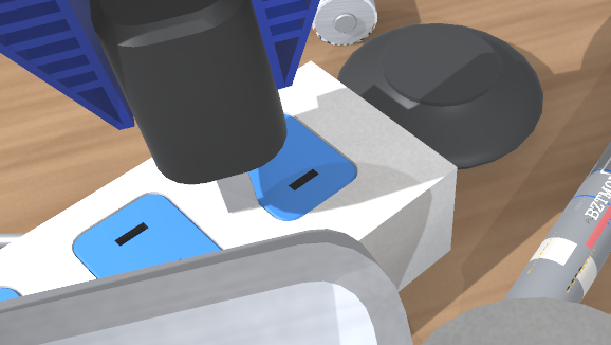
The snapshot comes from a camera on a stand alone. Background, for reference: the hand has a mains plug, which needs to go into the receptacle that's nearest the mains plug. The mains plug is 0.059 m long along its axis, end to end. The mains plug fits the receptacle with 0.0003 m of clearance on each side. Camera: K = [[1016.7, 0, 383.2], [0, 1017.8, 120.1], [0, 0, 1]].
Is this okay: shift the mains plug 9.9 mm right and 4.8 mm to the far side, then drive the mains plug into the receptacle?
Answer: No. Tilt the mains plug's back end 7° right and 5° to the far side, pivoting on its leading end. Roll it 30° counterclockwise, as seen from its back end. Then make that move, and slide it straight in.

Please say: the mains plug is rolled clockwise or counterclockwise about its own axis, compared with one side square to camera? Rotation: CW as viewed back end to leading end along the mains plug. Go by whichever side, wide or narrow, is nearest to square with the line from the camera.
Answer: clockwise

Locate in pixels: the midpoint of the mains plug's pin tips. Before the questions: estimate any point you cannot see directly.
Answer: (238, 183)

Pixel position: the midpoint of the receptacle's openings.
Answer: (284, 163)

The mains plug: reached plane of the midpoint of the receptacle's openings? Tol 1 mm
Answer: yes

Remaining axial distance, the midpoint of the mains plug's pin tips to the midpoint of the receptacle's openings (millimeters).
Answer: 1.0 mm

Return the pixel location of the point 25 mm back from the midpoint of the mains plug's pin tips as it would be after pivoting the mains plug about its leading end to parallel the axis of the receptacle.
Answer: (226, 95)

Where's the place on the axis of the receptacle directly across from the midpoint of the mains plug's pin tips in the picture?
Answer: (283, 160)

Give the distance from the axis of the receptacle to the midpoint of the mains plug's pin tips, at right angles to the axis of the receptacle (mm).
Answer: 11.0
